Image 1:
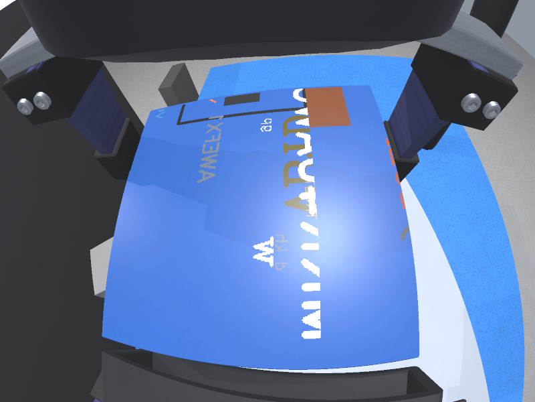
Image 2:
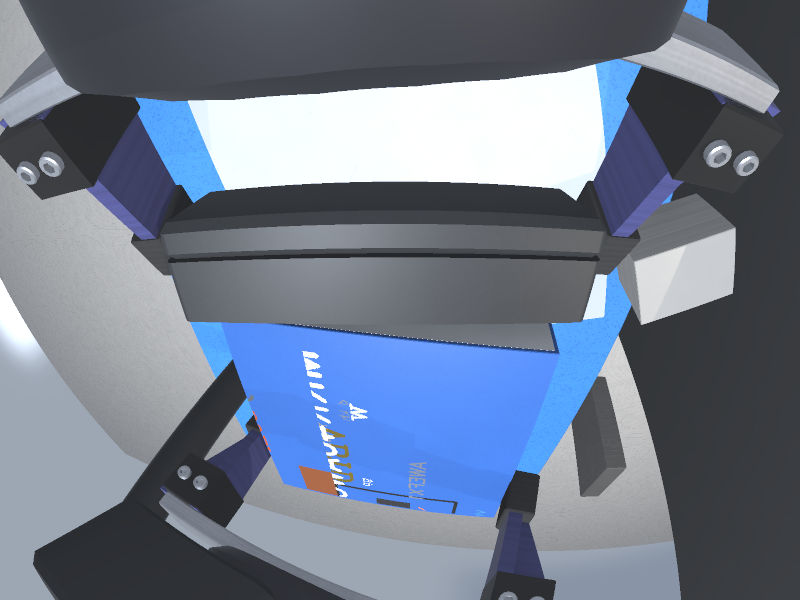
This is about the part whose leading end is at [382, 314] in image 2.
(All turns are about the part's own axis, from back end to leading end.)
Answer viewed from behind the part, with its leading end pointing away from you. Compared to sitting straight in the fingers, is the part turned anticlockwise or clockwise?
Clockwise
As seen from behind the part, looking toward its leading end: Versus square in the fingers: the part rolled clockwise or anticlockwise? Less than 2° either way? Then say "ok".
Clockwise
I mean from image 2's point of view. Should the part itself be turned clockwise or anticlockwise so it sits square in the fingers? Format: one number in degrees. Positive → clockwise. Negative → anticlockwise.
+10
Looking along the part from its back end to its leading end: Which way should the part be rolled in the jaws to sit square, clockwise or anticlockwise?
Anticlockwise
